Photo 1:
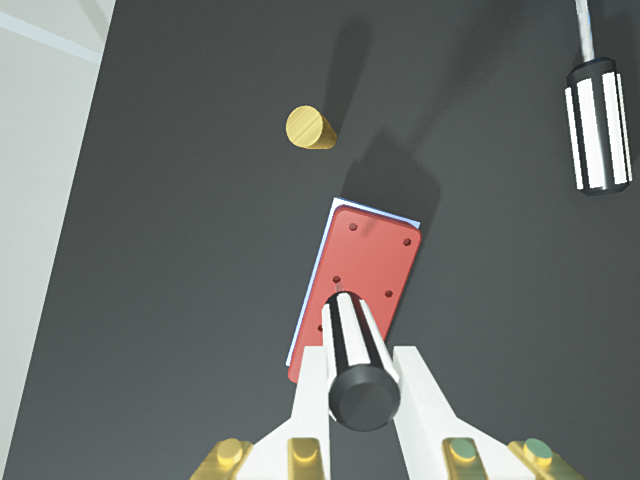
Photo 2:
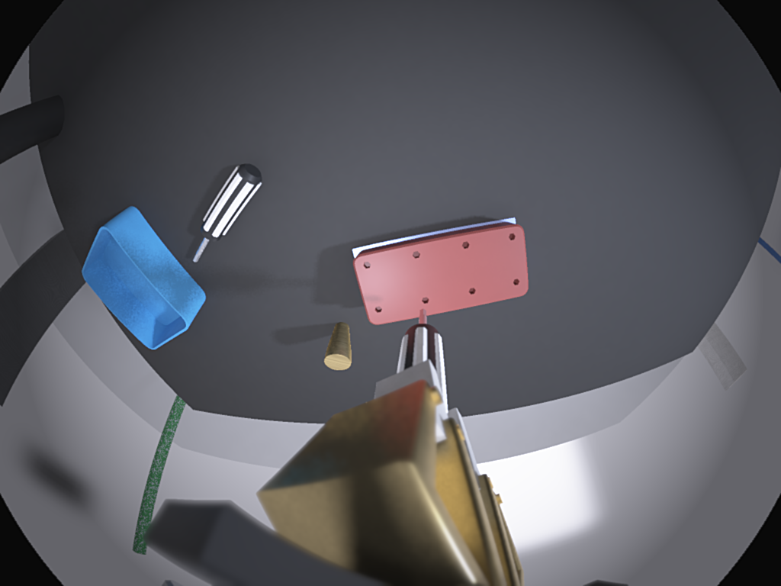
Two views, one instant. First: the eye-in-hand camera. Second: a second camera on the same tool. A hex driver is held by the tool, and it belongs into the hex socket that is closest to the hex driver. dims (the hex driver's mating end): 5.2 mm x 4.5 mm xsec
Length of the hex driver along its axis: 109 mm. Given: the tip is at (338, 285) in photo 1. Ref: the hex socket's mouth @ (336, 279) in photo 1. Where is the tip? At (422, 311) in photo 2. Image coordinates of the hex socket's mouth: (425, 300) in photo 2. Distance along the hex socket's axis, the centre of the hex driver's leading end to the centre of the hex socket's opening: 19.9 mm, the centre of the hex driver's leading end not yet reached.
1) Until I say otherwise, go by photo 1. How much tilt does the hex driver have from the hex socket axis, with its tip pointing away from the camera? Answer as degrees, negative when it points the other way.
3
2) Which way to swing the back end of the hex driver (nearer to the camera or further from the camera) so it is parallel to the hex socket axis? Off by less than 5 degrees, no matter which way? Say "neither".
neither
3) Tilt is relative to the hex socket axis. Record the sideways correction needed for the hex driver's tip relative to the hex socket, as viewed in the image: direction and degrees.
Right, 2°
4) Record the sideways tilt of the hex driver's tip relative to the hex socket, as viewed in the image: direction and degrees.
Left, 2°
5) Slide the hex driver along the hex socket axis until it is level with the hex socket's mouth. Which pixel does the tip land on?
(337, 275)
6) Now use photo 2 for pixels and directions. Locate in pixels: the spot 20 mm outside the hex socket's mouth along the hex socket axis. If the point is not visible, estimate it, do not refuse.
(427, 310)
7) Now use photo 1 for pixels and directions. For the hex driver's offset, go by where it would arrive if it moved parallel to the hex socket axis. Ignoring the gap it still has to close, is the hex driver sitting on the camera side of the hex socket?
Yes
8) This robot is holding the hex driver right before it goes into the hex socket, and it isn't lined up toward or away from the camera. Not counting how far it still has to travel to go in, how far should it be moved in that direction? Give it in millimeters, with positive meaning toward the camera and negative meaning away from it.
-3 mm
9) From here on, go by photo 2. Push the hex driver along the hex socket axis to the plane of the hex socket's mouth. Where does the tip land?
(421, 301)
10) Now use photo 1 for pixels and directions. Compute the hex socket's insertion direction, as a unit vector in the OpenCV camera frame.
[0.02, -0.23, 0.97]
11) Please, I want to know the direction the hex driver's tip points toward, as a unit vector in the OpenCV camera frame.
[-0.01, -0.17, 0.99]
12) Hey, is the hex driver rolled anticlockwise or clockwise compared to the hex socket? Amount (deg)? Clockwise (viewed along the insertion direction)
Unclear from this view: probably between 6 degrees clockwise and 27 degrees anticlockwise. A closer look or another angle would help.
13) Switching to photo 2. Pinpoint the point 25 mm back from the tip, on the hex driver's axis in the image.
(422, 327)
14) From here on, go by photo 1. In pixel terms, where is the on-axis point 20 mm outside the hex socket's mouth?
(337, 290)
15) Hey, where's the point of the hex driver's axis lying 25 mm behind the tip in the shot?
(342, 300)
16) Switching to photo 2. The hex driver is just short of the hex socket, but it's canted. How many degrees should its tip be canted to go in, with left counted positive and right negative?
+4°
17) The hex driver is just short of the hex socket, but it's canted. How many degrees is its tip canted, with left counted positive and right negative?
-4°
